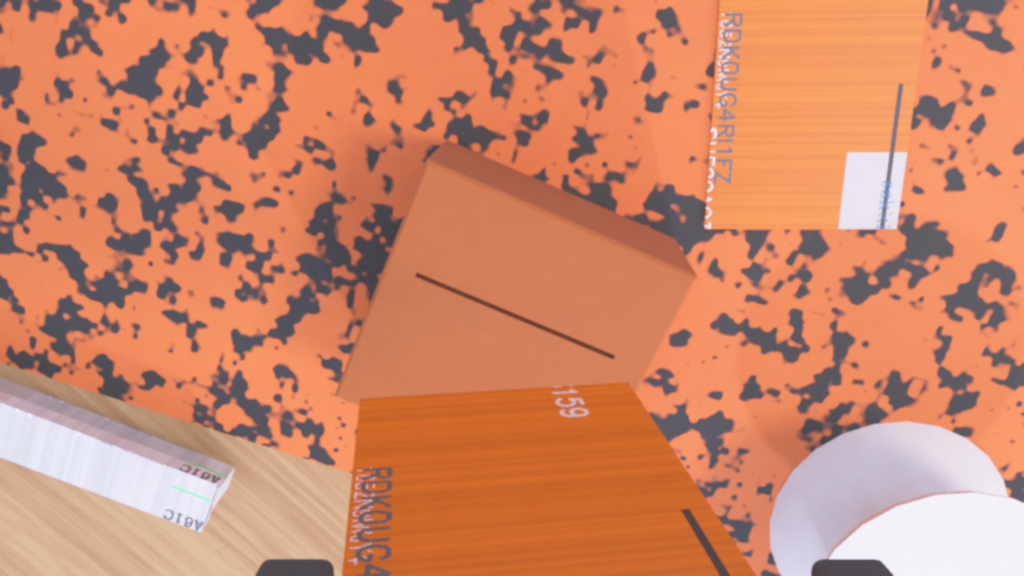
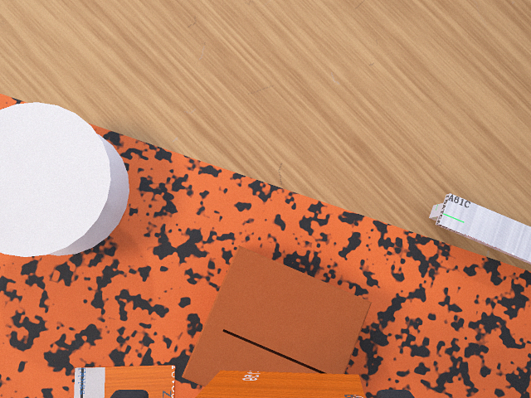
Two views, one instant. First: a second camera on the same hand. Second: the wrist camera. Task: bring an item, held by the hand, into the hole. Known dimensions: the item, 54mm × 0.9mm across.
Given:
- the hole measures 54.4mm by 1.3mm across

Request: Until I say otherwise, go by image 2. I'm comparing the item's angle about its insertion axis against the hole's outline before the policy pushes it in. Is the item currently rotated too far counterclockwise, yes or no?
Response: Yes.
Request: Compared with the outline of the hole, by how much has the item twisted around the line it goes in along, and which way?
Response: Anticlockwise, 23°.
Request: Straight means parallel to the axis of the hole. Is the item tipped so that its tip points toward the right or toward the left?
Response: Its tip points toward the right.
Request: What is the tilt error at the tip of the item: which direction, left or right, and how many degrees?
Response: Right, 11°
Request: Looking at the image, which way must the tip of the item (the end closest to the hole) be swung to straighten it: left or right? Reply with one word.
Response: left
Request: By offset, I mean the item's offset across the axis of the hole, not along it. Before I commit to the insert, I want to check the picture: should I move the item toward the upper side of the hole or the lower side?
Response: Move it toward the lower side in the picture.
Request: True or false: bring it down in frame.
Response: True
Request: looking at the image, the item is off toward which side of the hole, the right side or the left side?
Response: the right side
